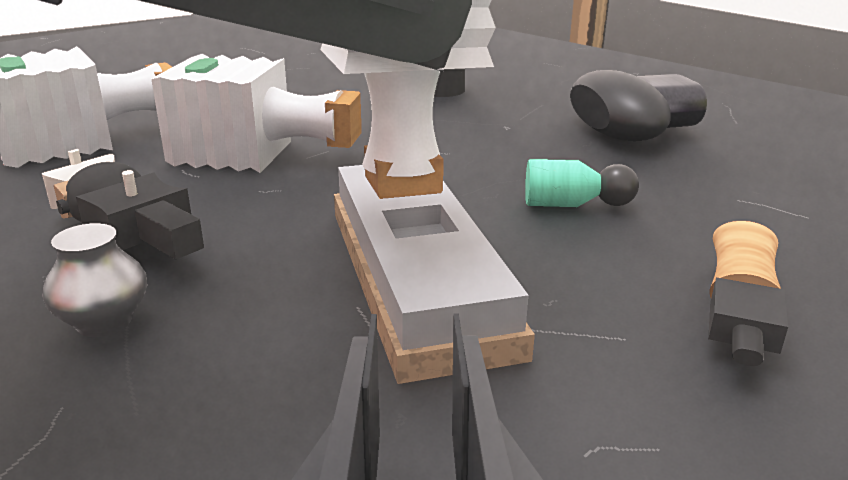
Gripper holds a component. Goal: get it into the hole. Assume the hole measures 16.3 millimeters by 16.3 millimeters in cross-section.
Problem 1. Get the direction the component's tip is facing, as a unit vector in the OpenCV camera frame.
[0.00, 0.92, 0.40]
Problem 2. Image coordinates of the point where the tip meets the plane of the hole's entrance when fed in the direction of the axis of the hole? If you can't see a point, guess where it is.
(403, 224)
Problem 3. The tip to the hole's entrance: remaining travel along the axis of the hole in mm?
10.5 mm
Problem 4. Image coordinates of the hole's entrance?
(419, 220)
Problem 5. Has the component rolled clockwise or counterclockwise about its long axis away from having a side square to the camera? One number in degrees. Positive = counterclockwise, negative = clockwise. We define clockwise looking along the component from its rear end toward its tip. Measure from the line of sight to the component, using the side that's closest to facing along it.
14
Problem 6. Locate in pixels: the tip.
(402, 186)
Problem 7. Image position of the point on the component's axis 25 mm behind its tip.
(402, 84)
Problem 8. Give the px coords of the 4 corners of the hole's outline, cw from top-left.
(381, 210), (440, 204), (459, 231), (395, 238)
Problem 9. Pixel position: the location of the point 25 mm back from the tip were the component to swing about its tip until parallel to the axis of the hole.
(402, 86)
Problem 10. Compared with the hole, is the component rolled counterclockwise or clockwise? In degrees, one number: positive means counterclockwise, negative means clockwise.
0
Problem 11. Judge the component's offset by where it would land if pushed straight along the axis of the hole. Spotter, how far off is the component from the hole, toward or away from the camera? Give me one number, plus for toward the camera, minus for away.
+2.0 mm
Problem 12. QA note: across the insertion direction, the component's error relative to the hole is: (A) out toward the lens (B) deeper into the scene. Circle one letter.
A
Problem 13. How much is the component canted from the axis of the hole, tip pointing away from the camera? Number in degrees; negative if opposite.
-4
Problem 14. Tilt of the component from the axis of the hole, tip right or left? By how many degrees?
0°
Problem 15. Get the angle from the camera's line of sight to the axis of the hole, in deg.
64°
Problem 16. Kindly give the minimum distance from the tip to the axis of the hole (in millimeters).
4.6 mm
